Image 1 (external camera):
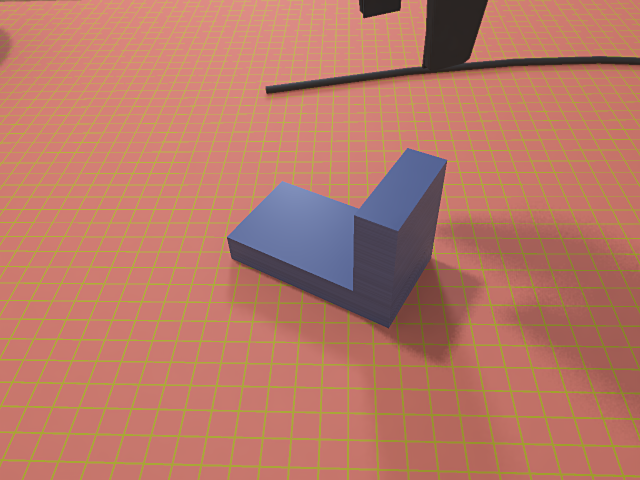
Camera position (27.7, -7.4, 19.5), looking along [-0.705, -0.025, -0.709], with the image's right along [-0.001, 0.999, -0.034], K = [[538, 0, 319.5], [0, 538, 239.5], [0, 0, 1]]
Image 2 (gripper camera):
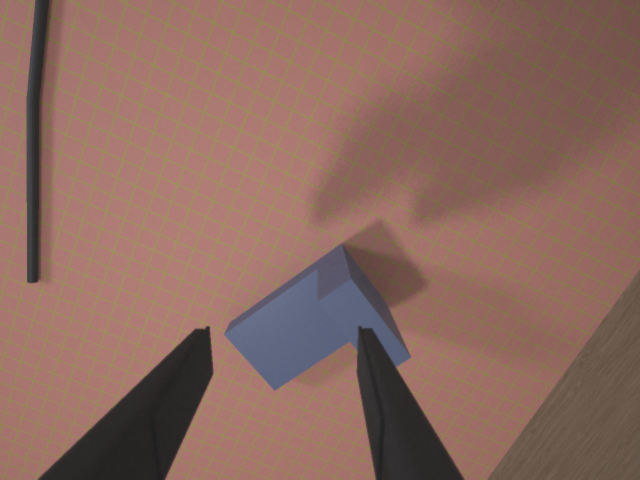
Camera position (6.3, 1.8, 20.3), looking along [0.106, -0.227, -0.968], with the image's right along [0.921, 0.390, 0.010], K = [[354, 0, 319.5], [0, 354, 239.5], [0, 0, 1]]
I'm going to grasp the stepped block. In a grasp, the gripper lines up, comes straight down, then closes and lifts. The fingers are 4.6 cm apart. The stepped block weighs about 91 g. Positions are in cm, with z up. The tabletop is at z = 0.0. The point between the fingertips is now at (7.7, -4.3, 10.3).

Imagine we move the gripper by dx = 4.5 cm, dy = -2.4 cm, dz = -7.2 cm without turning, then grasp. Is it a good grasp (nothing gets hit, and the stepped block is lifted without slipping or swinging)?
No.

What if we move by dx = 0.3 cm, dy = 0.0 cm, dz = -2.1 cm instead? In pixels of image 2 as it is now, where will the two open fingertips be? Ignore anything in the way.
(234, 321) and (357, 321)

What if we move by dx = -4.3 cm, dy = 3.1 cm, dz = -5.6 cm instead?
(178, 187) and (283, 187)

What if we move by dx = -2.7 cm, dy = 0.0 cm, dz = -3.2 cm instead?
(170, 282) and (286, 282)

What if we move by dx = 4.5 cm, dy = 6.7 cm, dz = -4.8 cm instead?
(398, 192) and (508, 192)
